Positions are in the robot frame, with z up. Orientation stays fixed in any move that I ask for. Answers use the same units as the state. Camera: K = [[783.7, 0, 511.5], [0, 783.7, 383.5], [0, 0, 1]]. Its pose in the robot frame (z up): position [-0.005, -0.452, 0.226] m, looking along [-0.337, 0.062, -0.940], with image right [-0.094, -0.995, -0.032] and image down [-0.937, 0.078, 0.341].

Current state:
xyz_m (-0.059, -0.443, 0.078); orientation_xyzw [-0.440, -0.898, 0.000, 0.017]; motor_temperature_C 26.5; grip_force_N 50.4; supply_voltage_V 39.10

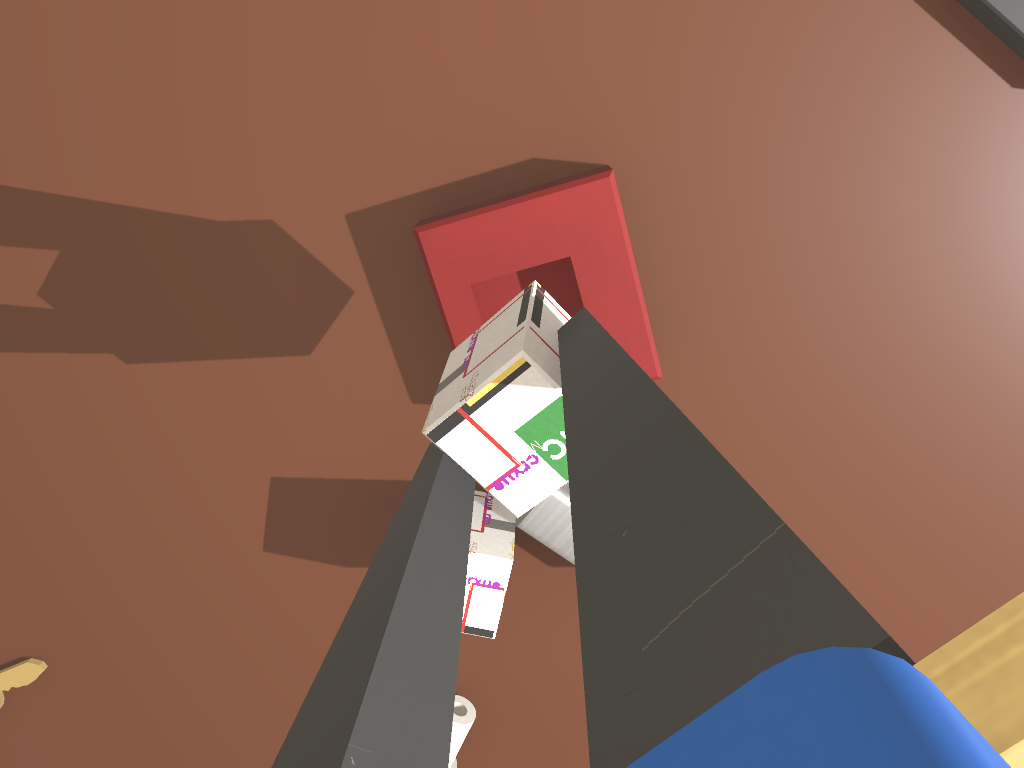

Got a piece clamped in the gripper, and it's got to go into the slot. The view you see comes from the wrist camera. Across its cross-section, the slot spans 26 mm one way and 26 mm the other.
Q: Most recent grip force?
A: 50.4 N

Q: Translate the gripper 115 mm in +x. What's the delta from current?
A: (0.115, 0.000, 0.000)
